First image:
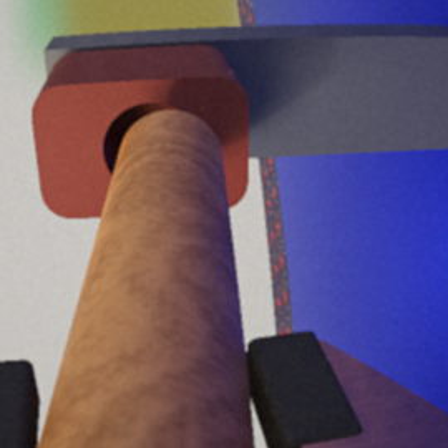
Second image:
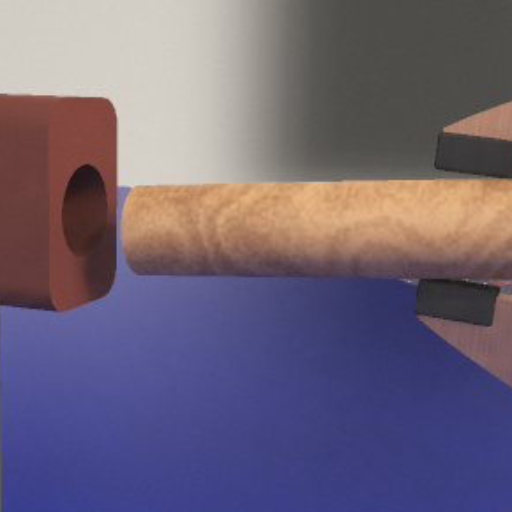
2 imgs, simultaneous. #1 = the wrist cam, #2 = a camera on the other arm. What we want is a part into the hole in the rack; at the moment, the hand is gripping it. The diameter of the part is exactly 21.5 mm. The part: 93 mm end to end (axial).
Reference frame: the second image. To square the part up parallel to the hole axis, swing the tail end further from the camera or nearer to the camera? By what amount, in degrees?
0°

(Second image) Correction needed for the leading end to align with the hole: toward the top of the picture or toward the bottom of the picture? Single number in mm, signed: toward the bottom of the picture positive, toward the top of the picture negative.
-3

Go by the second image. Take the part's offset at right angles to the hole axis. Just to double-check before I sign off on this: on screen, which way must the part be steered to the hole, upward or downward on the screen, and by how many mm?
Upward, 3 mm

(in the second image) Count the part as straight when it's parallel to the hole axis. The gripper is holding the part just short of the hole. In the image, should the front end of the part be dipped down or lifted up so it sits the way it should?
up

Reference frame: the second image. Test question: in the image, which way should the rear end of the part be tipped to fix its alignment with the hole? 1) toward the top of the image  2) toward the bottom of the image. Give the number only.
2

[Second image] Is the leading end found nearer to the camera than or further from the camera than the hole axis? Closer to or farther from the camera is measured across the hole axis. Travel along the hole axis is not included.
further

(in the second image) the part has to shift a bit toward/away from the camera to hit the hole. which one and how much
toward, 3 mm
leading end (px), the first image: x=170, y=159
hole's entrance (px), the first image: x=151, y=149
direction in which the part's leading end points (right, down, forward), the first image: [0.08, -0.40, 0.91]
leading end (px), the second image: x=141, y=230
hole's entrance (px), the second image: x=85, y=211
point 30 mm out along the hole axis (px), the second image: x=201, y=220
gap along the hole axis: 13 mm
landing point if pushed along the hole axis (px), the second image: x=90, y=226
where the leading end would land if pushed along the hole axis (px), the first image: x=167, y=137

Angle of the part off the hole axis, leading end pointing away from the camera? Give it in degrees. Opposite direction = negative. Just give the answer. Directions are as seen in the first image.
1
